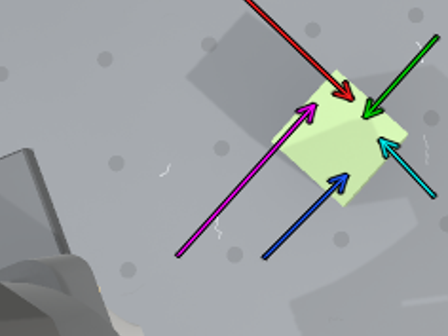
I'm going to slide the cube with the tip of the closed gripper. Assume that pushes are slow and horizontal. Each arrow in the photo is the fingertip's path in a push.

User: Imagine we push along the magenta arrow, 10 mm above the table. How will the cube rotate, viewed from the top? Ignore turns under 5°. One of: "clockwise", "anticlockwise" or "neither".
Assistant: clockwise
